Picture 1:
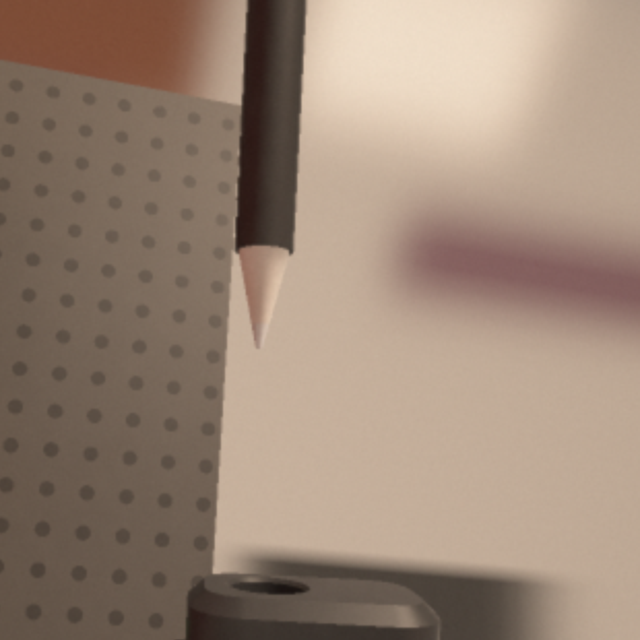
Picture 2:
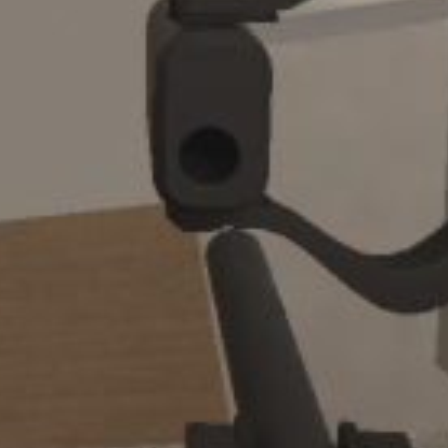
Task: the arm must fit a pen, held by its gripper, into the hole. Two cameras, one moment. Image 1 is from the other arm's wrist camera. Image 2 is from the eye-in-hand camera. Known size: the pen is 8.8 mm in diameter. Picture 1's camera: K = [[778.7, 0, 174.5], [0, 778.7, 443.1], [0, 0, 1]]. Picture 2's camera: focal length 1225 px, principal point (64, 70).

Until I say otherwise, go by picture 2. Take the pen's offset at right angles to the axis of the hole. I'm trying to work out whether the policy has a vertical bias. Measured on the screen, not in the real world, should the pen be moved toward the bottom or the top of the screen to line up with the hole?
Top

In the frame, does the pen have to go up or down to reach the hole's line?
It has to go up in the frame.

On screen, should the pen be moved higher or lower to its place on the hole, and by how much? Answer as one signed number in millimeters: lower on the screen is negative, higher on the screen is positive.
+3.2 mm
